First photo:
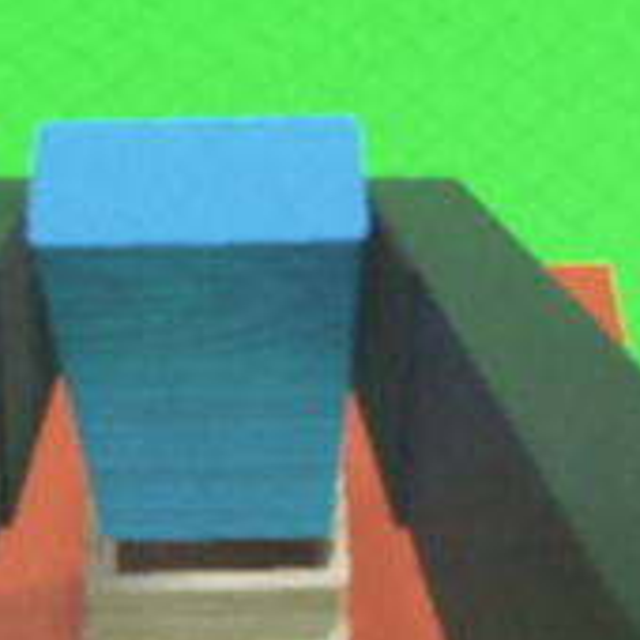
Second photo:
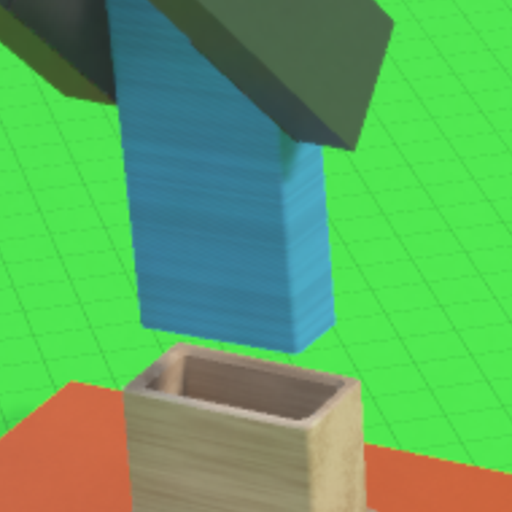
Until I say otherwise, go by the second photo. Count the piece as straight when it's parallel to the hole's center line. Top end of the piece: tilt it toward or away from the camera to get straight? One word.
toward
